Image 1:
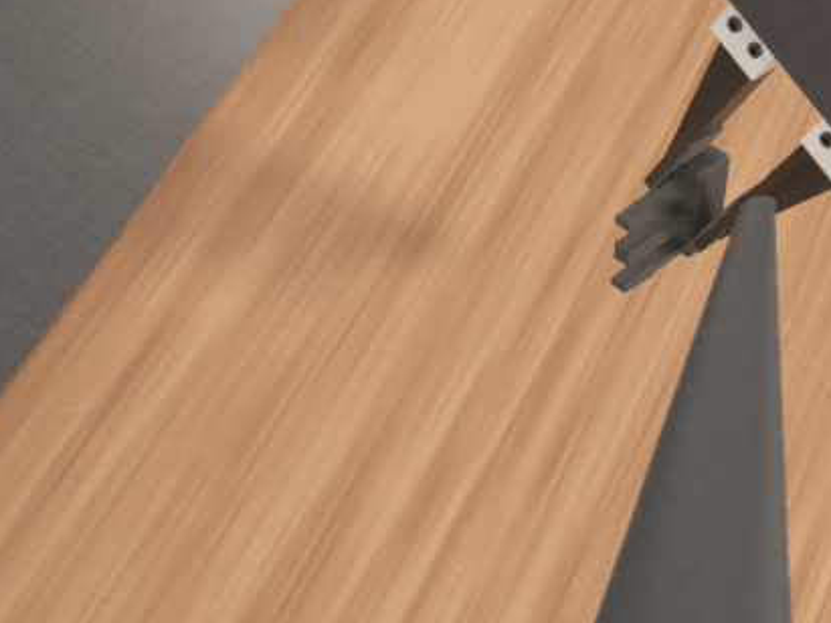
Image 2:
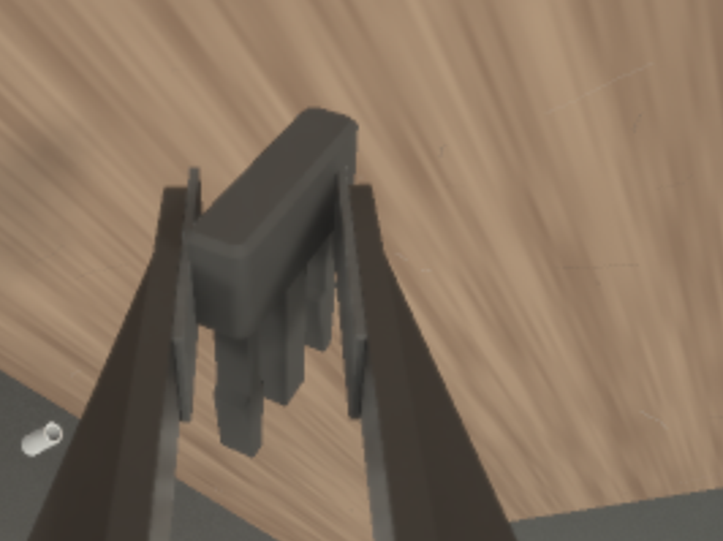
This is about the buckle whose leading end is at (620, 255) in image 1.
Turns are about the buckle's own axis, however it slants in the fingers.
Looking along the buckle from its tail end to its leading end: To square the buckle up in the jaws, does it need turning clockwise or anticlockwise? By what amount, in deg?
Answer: Anticlockwise, 28.8°
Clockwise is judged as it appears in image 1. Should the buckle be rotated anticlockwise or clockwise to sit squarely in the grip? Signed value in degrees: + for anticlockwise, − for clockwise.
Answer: -28.8
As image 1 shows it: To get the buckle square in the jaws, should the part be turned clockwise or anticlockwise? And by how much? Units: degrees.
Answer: Clockwise, 28.8°
